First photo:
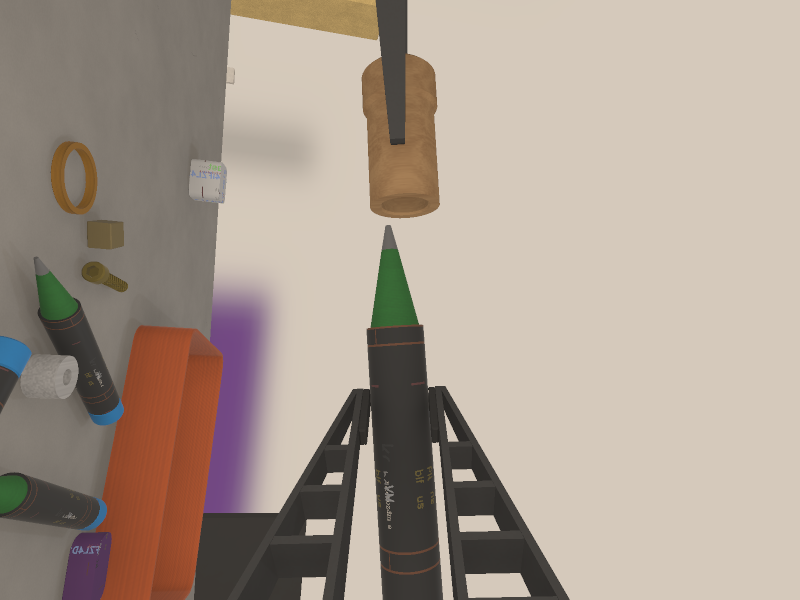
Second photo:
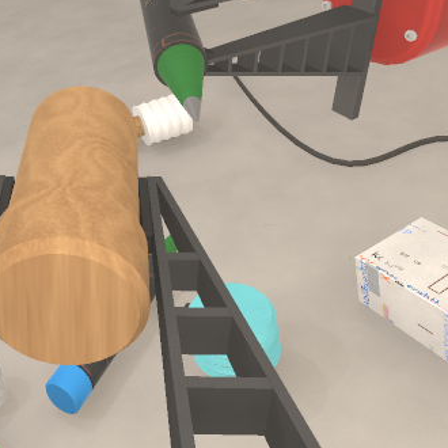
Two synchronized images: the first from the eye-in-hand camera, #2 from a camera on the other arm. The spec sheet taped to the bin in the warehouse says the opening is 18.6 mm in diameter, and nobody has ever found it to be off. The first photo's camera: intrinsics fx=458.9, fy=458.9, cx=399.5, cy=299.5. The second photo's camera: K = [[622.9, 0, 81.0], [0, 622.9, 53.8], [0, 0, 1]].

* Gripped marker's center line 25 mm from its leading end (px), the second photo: [184, 76]
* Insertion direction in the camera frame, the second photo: [-0.07, 0.43, -0.90]
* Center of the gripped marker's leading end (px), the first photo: [388, 225]
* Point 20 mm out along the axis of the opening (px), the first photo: [407, 255]
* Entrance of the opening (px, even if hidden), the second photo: [83, 133]
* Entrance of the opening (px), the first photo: [404, 206]
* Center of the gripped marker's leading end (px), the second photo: [196, 119]
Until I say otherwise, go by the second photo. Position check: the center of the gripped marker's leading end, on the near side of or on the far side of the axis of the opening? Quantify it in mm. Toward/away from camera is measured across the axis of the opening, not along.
Far side, 8 mm
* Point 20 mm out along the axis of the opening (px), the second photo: [87, 95]
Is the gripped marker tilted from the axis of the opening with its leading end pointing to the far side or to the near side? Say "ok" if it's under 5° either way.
ok
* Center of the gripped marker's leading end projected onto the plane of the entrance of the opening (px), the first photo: [385, 173]
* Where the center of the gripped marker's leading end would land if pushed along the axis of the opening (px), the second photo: [203, 155]
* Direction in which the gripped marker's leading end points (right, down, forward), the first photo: [-0.07, -0.99, 0.10]
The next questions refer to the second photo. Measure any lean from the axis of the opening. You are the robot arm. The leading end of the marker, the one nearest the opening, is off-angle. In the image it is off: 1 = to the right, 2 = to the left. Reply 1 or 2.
1
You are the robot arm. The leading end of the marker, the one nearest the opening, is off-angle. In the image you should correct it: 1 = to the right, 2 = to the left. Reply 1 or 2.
2
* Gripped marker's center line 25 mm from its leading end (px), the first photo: [393, 302]
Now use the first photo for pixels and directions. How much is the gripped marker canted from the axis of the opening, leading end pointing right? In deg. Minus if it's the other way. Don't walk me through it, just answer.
-1.1
